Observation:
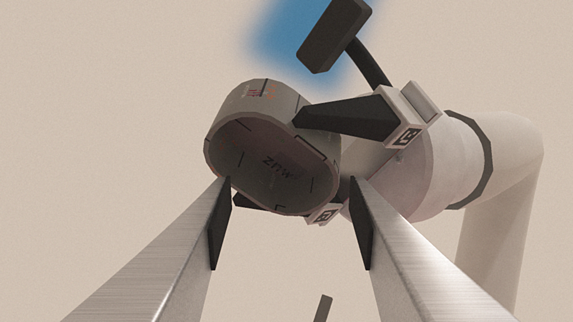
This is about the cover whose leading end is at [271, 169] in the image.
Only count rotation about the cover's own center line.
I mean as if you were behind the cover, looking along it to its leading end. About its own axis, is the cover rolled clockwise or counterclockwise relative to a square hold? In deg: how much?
counterclockwise, 8.1 deg
